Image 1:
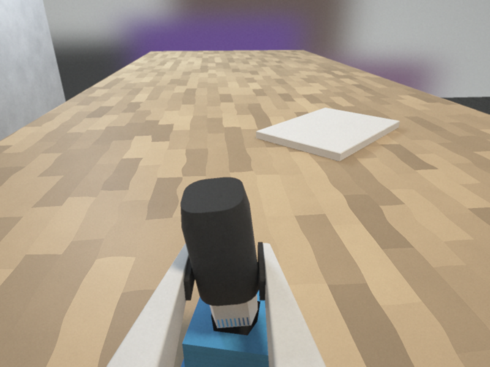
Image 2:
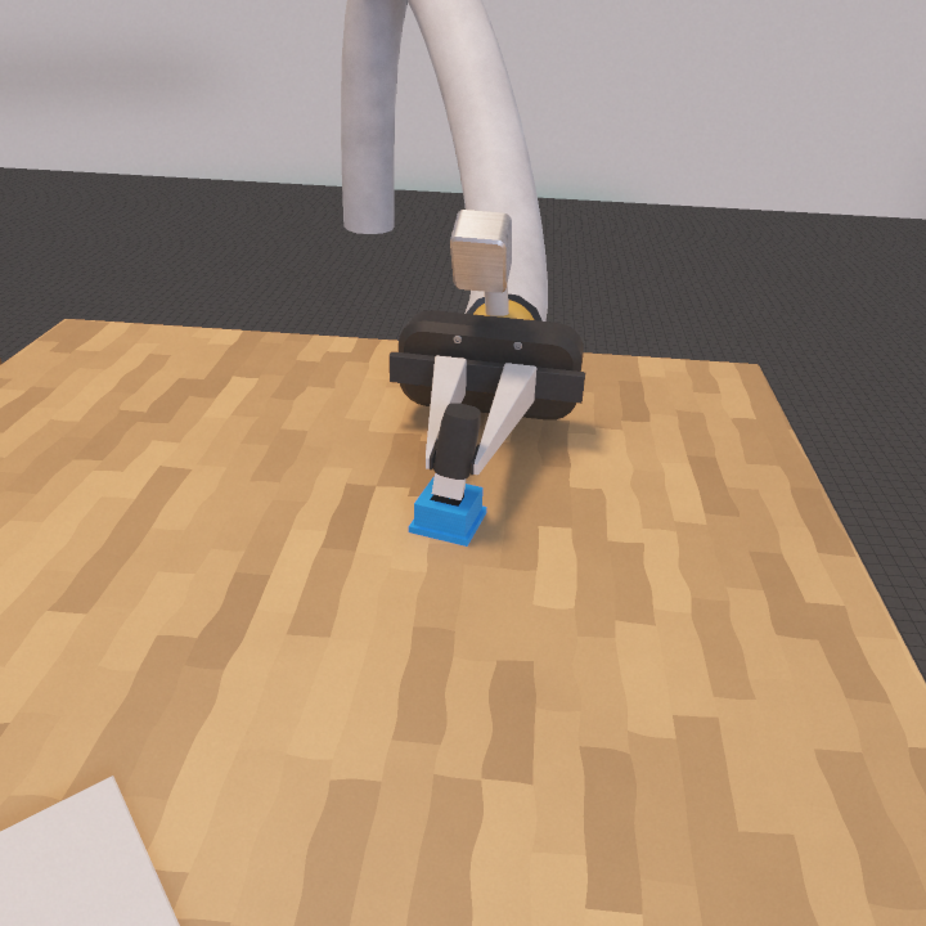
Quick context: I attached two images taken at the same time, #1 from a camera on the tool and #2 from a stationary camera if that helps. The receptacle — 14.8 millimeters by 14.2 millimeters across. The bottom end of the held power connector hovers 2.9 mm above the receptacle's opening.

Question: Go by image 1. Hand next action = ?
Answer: Tilt the held power connector's top 6.8° right and 4.5° away from the camera, pivoting on its tip. Turn it 8.9° clockwise, as seen from its top. Then push it straight in.
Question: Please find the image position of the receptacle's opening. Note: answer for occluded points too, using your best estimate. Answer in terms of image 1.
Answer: [234, 315]
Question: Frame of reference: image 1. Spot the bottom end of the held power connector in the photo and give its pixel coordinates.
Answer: [234, 308]
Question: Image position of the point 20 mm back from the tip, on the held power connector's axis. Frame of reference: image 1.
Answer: [225, 260]
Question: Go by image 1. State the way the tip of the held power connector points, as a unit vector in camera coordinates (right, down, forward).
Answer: [0.12, 0.86, 0.51]
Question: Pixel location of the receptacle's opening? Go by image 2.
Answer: [449, 495]
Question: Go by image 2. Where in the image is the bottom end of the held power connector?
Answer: [449, 490]
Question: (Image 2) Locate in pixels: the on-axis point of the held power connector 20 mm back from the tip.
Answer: [455, 454]
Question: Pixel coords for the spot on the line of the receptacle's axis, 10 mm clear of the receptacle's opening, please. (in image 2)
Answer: [449, 478]
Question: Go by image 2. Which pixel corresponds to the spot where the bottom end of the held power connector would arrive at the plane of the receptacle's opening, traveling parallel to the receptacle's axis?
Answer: [448, 495]
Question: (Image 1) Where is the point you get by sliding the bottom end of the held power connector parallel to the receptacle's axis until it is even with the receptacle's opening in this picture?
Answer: [234, 314]
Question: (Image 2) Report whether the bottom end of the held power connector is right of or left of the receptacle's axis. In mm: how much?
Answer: 0.1 mm left
